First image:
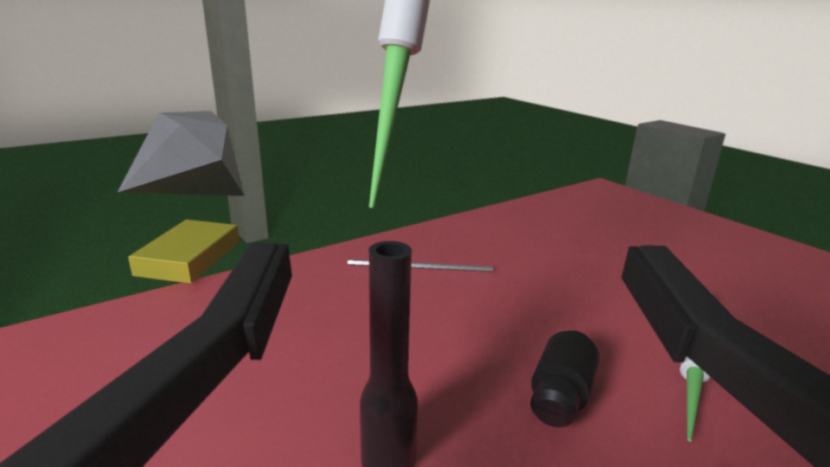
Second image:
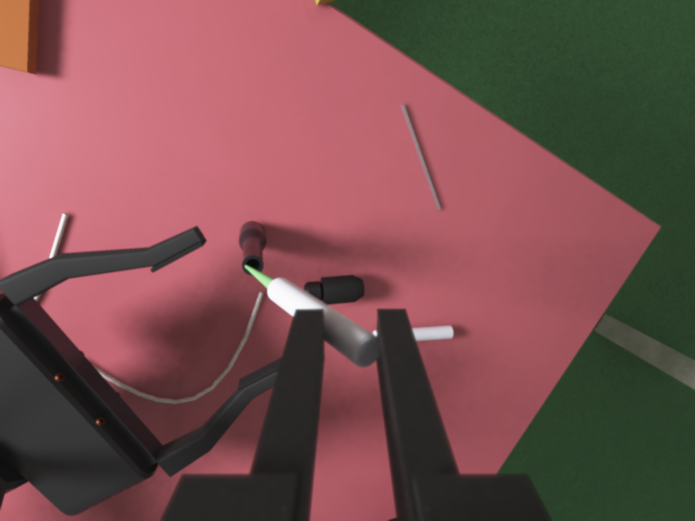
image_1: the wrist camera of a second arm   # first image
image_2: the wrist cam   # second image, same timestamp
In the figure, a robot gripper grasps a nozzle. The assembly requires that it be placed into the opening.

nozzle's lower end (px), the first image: [371, 207]
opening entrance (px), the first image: [390, 249]
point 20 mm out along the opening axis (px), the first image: [390, 181]
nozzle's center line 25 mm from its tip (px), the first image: [387, 113]
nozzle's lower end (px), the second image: [245, 266]
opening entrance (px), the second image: [252, 265]
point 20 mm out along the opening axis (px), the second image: [252, 277]
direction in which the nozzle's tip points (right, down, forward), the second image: [-0.55, -0.24, 0.80]
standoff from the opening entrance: 13 mm
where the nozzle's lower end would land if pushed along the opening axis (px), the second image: [246, 259]
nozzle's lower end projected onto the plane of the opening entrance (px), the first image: [371, 251]

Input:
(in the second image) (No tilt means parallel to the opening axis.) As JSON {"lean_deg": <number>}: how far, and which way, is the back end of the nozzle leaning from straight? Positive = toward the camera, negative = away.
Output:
{"lean_deg": 2}

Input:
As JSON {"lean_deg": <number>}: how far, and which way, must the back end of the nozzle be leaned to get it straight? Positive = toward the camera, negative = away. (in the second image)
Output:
{"lean_deg": -2}

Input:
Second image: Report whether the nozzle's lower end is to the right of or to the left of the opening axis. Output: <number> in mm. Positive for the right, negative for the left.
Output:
-4

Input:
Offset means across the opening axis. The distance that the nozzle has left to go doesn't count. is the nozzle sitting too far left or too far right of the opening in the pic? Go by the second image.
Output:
too far left

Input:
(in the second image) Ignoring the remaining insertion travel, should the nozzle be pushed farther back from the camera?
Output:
Yes.

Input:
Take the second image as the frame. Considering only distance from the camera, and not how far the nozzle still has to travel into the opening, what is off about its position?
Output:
It is too close to the camera
